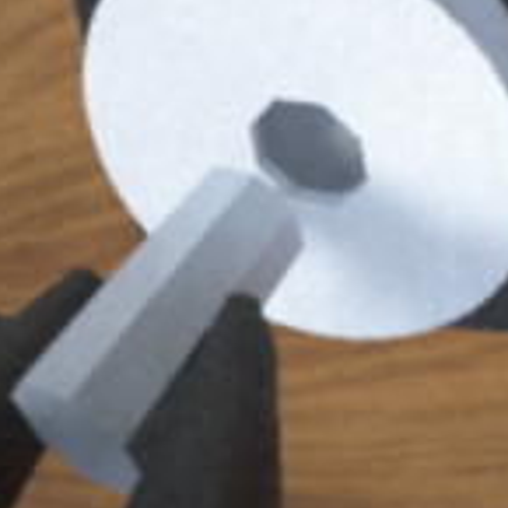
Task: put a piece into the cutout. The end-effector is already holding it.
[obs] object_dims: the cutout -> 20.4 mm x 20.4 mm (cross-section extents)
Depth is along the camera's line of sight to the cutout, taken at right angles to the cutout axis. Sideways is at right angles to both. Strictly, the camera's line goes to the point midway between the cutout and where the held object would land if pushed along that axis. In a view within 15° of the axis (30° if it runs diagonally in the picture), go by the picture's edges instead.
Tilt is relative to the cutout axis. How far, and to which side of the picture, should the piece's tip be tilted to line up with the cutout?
3.9° to the left

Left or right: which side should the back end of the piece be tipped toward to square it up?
Right

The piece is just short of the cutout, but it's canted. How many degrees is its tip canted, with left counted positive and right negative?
-3.9°

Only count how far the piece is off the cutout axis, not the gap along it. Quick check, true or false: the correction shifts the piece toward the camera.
True

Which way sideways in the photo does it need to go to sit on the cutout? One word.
right
